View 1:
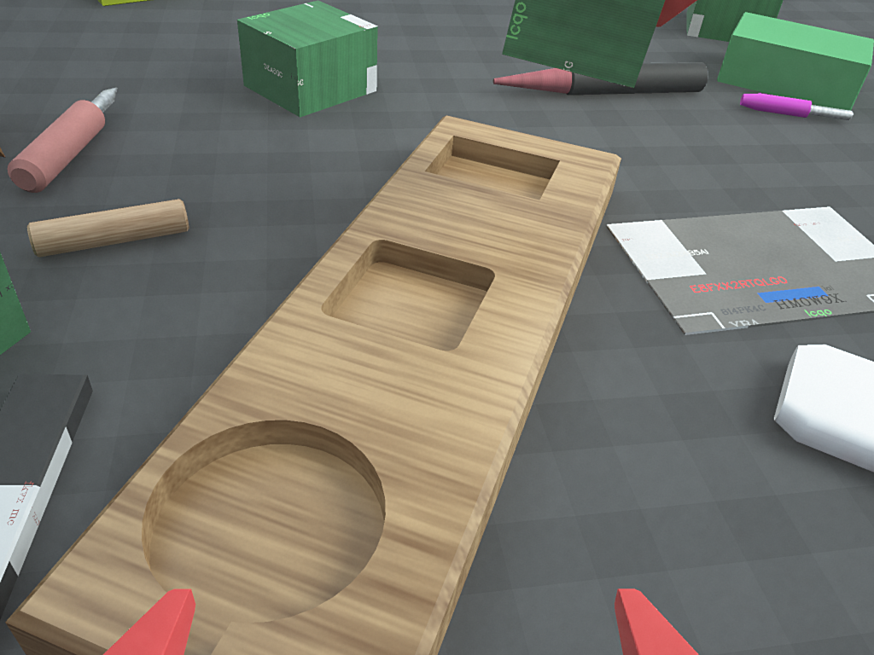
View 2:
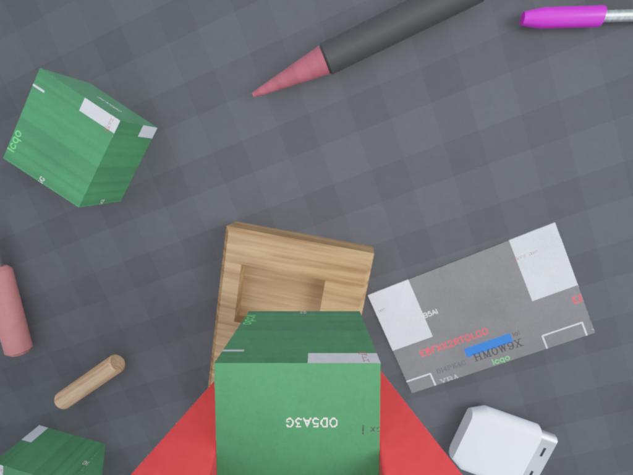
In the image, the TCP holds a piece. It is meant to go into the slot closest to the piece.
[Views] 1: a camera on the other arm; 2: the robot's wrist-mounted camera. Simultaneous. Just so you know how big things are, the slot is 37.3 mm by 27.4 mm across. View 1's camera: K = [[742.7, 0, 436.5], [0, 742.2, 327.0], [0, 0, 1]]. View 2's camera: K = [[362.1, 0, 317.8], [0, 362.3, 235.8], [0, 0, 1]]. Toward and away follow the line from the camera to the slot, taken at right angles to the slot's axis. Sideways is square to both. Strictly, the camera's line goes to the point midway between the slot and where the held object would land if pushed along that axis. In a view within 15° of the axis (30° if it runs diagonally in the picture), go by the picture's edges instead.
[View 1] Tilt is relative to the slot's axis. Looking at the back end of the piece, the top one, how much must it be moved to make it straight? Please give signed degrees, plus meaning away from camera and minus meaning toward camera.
-6°

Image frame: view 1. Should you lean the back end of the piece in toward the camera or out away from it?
toward

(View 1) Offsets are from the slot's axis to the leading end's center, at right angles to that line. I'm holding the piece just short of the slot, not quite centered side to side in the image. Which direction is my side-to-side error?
Rightward.

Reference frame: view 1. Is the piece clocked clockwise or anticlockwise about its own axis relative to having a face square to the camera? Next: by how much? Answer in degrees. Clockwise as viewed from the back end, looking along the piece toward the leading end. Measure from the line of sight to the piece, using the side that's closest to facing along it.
anticlockwise, 3°

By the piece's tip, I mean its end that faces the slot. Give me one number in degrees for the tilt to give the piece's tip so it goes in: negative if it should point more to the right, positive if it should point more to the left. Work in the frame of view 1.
-6°

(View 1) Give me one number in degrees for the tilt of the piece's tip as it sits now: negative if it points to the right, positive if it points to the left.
+6°

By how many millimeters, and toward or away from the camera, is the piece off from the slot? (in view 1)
2.2 mm toward the camera.

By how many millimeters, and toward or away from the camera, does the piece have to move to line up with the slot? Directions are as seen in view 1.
2.2 mm away from the camera.

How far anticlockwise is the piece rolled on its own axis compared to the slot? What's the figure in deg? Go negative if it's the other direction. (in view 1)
10
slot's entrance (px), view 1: (494, 165)
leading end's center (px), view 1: (568, 58)
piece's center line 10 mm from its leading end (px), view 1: (579, 22)
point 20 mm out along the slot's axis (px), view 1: (501, 107)
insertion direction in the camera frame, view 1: [-0.07, 0.75, 0.66]
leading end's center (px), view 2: (304, 350)
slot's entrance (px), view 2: (278, 301)
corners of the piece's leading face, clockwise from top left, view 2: (249, 311), (359, 311), (359, 388), (250, 388)
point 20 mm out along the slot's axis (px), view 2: (267, 320)
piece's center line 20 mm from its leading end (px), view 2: (301, 378)
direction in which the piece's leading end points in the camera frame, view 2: [0.00, -0.08, 1.00]
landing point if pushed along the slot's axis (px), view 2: (317, 306)
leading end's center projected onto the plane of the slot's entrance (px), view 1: (546, 176)
